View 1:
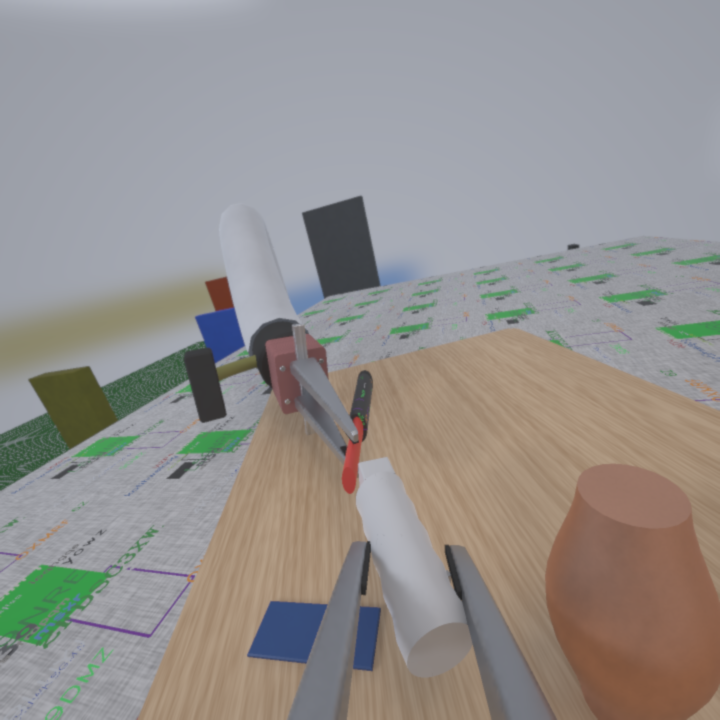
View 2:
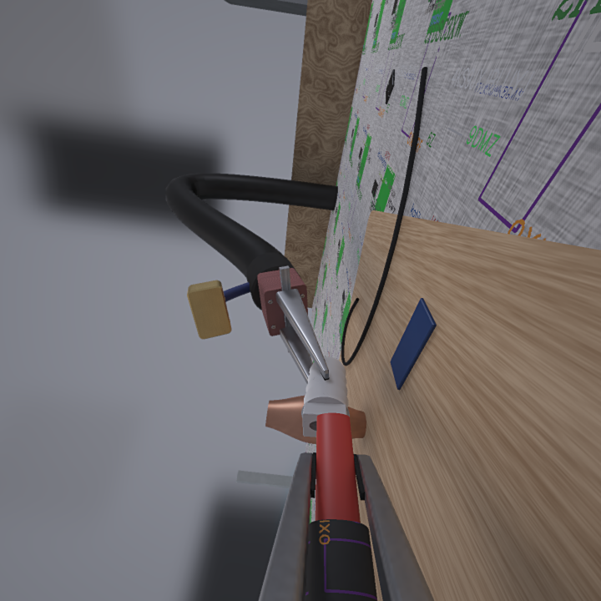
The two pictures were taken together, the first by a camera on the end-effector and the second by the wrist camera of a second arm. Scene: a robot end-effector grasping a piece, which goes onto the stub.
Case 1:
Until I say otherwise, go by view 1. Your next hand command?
Swing the piece's rear end 19° left, pivoting on its leading end. Move the piece 0.0136 m left and 0.0071 m to the far side. Then guide it straight on.
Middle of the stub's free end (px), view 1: (348, 480)
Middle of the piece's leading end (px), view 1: (373, 479)
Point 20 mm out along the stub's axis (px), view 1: (344, 508)
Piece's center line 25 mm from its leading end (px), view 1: (388, 516)
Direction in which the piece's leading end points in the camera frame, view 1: [-0.24, -0.38, 0.89]
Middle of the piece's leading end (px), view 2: (324, 426)
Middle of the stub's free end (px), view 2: (333, 417)
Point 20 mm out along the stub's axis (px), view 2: (332, 390)
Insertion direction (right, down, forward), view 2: [-0.06, 0.51, -0.86]
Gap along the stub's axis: 0.0042 m
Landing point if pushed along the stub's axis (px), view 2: (324, 432)
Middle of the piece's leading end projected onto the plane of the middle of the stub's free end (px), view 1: (374, 474)
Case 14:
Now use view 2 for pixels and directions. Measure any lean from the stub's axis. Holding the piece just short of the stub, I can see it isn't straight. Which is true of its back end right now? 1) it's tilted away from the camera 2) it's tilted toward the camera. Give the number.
1
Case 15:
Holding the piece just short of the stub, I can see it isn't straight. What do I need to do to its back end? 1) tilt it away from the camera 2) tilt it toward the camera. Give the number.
2
